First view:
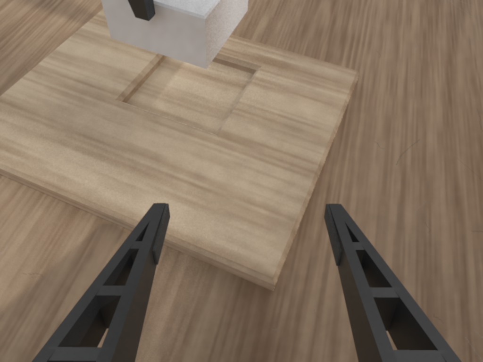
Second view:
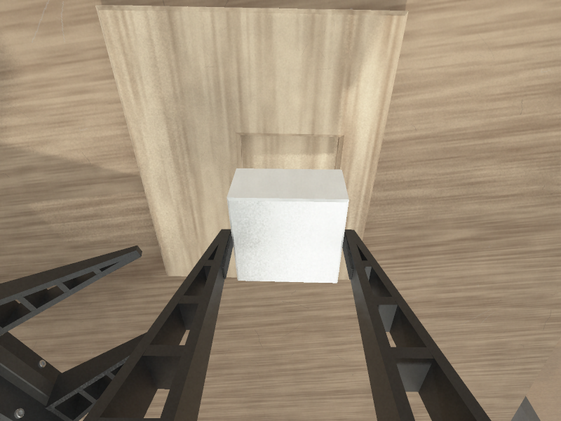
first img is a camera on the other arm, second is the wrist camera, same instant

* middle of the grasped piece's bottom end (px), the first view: x=182, y=25
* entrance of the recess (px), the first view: x=191, y=82
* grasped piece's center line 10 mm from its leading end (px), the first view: x=180, y=4
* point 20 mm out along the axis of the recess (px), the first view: x=188, y=48
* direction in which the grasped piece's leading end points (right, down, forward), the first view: [-0.05, 0.55, 0.83]
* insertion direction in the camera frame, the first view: [-0.03, 0.58, 0.81]
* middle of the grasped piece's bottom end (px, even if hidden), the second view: x=288, y=210
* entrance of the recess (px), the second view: x=288, y=181
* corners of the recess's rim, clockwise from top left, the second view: x=239, y=136, x=340, y=138, x=330, y=220, x=244, y=218
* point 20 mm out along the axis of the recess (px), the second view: x=288, y=201
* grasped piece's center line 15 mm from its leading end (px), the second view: x=287, y=231
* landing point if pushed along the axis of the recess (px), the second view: x=288, y=178
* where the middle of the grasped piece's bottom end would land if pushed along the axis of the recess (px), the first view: x=188, y=81
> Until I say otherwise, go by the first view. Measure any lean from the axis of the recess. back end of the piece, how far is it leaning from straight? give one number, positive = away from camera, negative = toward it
-2°
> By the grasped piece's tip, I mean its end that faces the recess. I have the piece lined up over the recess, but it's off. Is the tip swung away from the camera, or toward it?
Away from the camera.
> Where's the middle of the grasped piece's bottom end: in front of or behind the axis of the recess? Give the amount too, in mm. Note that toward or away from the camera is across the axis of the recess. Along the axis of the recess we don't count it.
1.1 mm behind
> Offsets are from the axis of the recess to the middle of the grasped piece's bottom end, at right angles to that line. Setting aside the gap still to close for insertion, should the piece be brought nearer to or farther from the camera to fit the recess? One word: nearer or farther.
nearer
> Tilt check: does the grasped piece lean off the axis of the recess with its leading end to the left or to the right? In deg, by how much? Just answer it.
1 degree left
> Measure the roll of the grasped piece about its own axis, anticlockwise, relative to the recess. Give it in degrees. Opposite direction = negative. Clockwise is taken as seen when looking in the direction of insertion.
+1
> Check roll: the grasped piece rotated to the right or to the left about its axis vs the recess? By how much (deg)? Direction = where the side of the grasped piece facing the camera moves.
1 degree right
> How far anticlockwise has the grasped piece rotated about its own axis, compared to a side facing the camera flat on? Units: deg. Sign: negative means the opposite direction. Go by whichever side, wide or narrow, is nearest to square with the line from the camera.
-30
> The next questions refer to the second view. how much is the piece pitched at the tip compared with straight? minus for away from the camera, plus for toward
+2°
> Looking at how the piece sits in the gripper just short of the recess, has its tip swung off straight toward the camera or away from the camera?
Its tip has swung 2° toward the camera.
